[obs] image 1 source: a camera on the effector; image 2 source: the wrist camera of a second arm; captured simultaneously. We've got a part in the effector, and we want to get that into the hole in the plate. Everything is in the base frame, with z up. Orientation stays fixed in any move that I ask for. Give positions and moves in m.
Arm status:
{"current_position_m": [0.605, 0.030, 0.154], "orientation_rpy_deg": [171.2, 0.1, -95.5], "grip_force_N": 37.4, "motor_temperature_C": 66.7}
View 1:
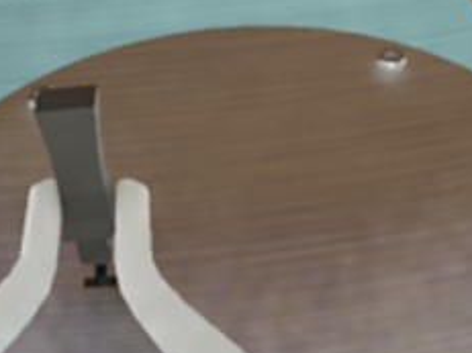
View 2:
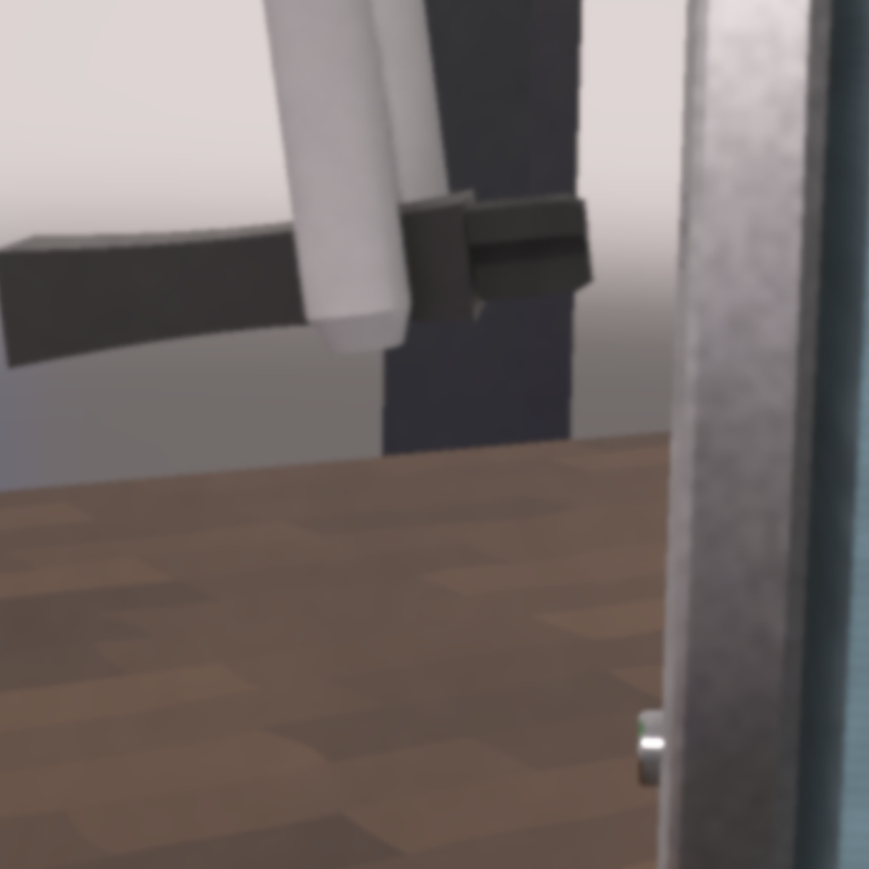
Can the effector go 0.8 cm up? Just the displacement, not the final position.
[0.000, 0.000, 0.008]
